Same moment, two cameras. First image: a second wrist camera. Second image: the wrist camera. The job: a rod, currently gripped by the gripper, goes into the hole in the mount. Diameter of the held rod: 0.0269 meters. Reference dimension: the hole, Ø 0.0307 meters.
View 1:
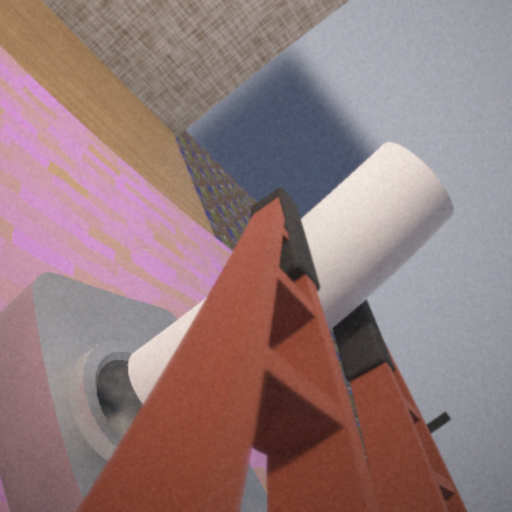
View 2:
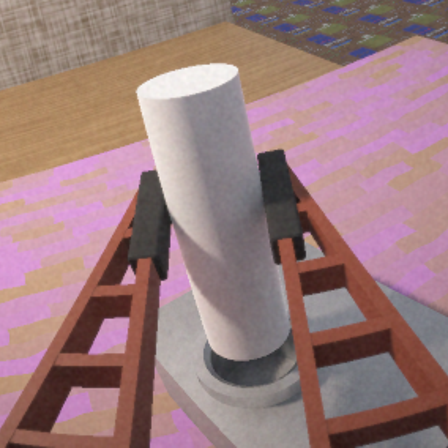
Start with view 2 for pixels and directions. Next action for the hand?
Tilt the rod's tail end 6° nearer to the camera, pivoting on its tip. Then slide it straight in.
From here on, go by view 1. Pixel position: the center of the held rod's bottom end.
(163, 388)
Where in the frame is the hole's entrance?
(141, 401)
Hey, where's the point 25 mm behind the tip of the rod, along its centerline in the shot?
(229, 342)
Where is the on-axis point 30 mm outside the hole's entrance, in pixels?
(218, 358)
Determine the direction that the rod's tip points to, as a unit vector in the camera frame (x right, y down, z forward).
[-0.76, 0.65, -0.01]
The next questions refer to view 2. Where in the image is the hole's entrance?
(253, 347)
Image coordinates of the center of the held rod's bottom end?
(248, 331)
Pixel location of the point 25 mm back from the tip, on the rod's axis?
(234, 277)
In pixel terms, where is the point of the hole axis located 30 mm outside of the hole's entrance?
(238, 292)
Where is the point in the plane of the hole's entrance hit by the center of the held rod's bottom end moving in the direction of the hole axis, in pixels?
(253, 347)
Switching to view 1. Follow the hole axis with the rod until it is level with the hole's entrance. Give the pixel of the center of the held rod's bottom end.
(141, 400)
